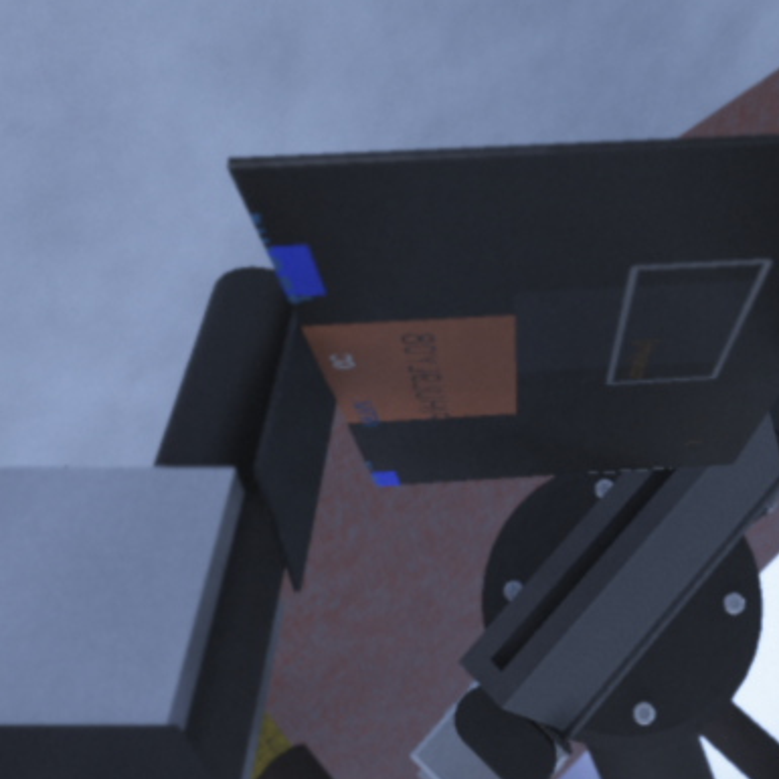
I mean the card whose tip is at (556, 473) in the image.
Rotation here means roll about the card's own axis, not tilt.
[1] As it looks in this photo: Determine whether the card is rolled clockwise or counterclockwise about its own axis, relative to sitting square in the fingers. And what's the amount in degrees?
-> 4° counterclockwise
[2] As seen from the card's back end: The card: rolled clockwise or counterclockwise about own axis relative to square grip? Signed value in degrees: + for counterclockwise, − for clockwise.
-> 4
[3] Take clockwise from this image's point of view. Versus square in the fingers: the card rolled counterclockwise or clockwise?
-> counterclockwise
